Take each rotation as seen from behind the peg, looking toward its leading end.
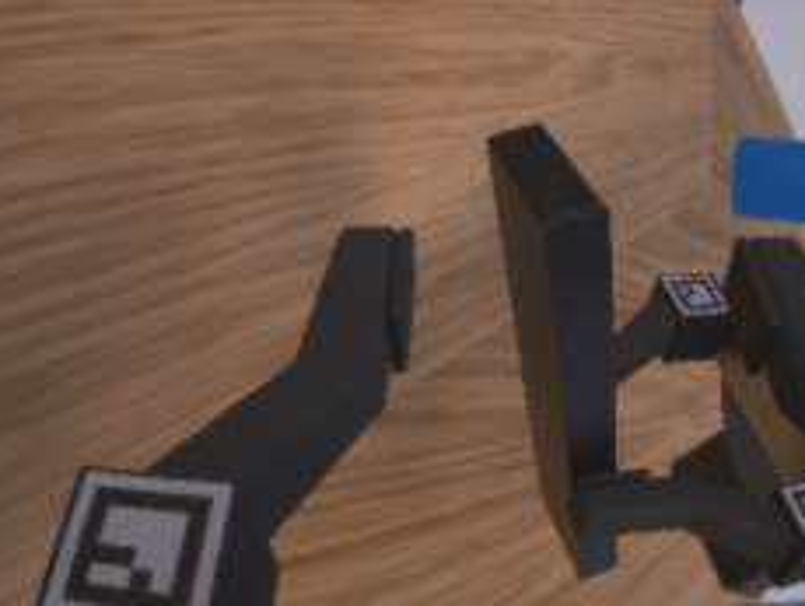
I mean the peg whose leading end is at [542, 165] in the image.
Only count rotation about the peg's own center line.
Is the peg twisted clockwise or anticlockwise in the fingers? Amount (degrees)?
5 degrees clockwise
